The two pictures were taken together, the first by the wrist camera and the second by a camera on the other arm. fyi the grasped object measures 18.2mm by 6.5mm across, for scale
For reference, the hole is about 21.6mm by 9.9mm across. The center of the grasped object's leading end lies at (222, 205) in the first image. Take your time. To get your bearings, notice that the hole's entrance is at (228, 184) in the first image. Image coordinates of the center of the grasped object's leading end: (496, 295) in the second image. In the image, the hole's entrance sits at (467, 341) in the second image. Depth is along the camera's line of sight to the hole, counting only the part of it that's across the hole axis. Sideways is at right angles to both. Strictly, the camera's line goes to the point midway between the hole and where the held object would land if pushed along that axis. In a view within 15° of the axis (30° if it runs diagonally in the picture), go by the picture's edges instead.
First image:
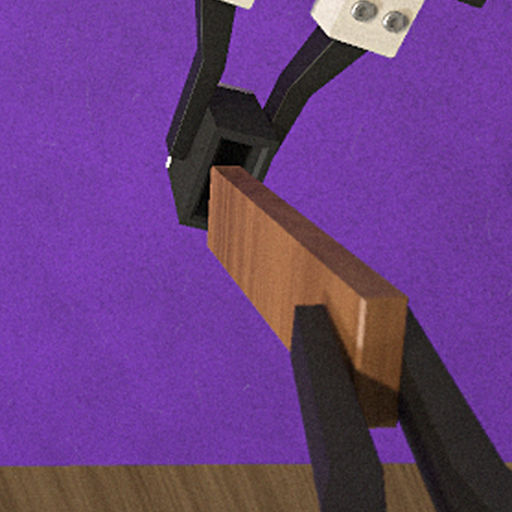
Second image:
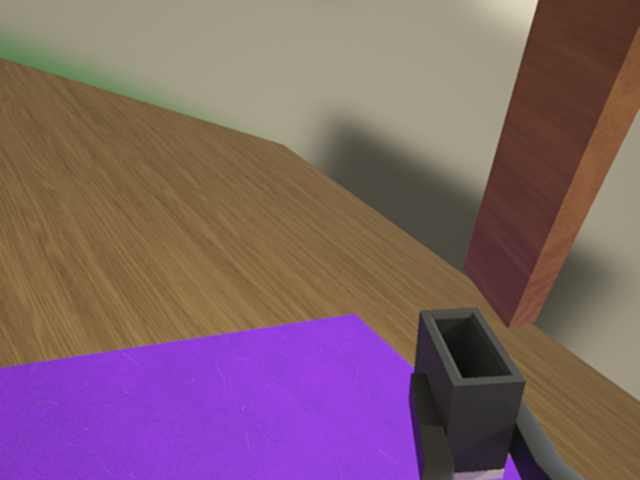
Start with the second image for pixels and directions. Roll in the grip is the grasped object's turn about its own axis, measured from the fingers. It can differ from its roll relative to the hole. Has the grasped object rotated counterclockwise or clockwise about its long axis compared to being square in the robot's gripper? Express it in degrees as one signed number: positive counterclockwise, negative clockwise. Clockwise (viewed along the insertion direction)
-4
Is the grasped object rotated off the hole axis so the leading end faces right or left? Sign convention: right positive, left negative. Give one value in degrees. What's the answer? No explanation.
-6
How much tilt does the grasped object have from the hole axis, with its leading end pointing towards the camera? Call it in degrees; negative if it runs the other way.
-15
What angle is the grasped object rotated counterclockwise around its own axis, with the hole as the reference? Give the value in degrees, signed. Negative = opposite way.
13
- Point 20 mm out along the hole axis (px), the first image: (244, 229)
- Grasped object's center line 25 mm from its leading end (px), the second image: (528, 207)
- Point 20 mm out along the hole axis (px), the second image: (478, 270)
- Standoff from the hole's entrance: 14.0 mm
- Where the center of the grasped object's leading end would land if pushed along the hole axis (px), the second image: (486, 344)
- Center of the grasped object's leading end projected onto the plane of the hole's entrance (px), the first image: (213, 175)
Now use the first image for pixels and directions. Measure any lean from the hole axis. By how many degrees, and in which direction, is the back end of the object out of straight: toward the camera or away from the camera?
12°, toward the camera
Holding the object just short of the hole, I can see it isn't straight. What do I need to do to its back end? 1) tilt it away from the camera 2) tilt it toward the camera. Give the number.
1
